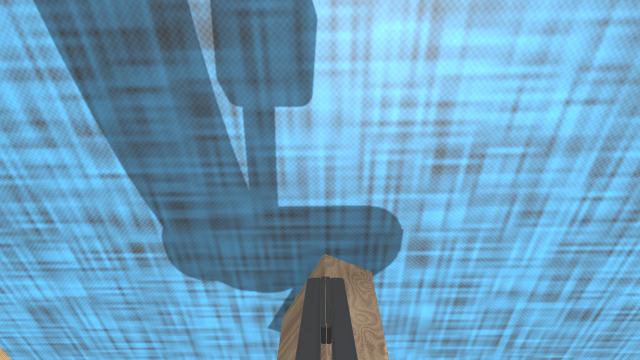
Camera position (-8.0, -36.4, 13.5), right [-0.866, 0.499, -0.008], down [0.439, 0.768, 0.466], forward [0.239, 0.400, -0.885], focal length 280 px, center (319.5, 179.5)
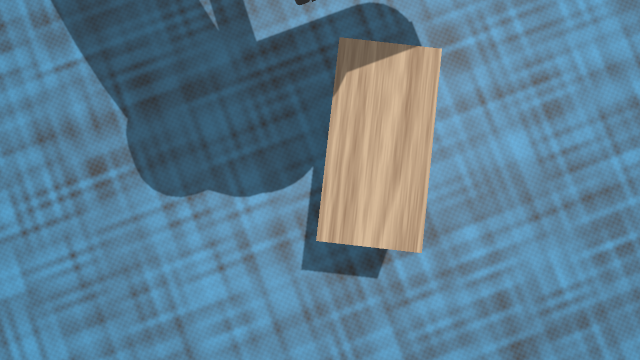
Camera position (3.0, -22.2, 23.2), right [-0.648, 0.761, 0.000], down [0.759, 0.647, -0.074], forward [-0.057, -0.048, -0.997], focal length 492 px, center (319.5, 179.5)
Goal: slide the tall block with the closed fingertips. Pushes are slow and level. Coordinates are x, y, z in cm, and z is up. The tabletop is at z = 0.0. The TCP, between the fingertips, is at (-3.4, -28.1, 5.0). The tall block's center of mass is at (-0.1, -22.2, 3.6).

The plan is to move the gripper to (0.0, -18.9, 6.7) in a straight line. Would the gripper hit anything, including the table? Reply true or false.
true
